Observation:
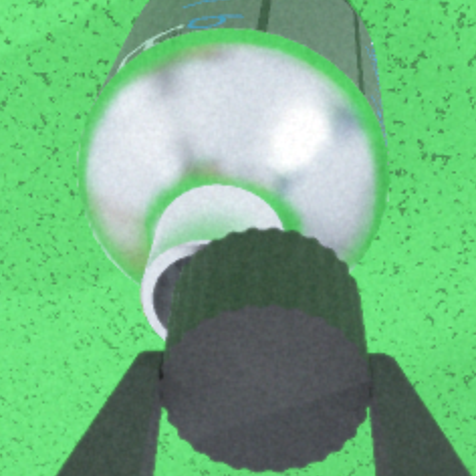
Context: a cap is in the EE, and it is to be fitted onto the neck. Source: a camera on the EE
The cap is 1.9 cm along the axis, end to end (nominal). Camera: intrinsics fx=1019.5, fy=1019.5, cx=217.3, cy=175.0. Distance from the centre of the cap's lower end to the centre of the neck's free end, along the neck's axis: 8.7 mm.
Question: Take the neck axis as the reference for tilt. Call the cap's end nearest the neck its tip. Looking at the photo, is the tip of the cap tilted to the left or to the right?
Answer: To the left.
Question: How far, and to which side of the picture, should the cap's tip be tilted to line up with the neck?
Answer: 2.7° to the right
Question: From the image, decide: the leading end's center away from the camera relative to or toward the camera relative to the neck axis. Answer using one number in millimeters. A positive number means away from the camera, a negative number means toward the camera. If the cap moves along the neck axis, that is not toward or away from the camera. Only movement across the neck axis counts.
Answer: -6.6
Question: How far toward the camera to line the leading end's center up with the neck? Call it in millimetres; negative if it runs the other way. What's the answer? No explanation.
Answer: -6.6
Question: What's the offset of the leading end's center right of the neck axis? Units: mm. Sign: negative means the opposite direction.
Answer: 8.5
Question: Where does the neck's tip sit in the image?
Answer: [210, 302]
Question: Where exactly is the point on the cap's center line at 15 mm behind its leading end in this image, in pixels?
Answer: [265, 372]
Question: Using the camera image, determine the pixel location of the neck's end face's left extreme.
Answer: [142, 293]
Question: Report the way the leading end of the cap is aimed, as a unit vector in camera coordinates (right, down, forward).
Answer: [0.05, -0.46, 0.89]
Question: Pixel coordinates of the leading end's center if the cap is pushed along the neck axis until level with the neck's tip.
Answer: [268, 275]
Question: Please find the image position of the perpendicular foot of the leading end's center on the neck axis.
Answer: [204, 335]
